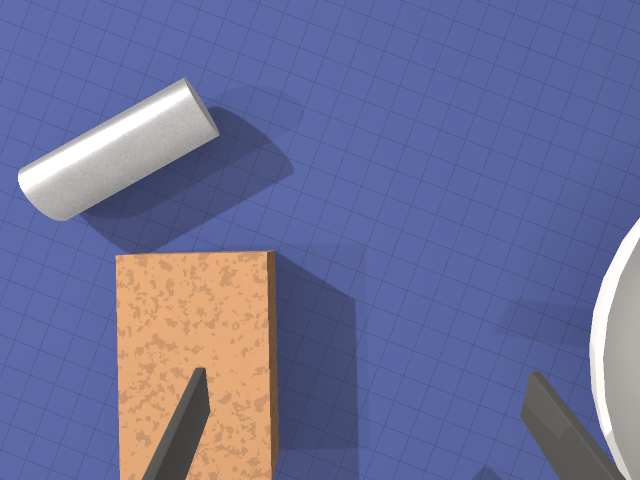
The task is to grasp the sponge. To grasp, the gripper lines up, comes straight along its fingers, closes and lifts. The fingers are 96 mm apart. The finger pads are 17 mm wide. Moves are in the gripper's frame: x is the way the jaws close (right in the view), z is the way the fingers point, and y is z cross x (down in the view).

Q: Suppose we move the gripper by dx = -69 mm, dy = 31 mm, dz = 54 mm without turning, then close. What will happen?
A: It's held firmly, and lifts cleanly.
